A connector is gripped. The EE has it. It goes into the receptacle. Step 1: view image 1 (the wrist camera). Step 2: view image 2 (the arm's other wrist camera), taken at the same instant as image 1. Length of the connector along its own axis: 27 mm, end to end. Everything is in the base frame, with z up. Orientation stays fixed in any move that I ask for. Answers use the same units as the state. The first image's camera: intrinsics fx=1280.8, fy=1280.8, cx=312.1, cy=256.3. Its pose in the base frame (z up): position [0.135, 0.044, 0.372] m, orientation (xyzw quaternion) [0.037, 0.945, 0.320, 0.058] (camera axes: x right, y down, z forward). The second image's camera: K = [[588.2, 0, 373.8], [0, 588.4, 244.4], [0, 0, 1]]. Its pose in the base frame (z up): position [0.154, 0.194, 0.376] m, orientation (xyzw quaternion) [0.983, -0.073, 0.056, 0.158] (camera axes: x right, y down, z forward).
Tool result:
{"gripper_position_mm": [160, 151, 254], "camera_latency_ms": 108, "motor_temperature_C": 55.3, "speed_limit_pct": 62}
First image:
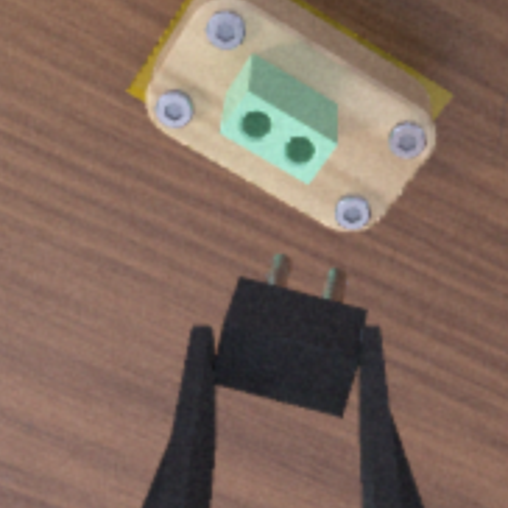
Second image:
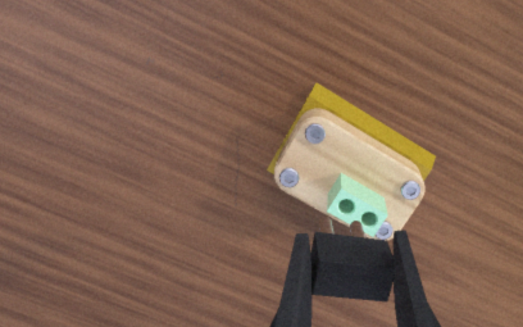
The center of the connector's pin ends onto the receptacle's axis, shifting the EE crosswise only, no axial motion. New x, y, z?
[164, 143, 253]
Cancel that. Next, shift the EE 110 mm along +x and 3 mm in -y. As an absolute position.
[270, 148, 254]
